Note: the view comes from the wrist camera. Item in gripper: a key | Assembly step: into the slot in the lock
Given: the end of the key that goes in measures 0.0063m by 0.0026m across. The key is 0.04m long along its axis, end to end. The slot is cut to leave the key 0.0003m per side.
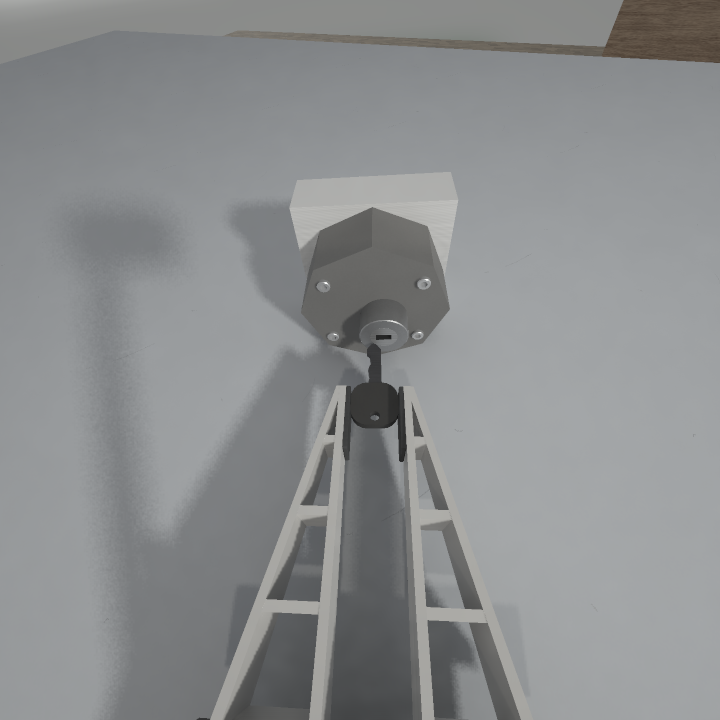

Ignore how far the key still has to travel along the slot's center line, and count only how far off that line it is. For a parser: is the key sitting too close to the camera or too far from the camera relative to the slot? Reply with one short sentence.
It is too far from the camera.

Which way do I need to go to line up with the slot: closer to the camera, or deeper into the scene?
Closer to the camera.

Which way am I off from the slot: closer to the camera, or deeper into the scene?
Deeper into the scene.

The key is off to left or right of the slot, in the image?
Left

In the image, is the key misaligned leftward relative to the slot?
Yes

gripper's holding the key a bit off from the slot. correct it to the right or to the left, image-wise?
to the right
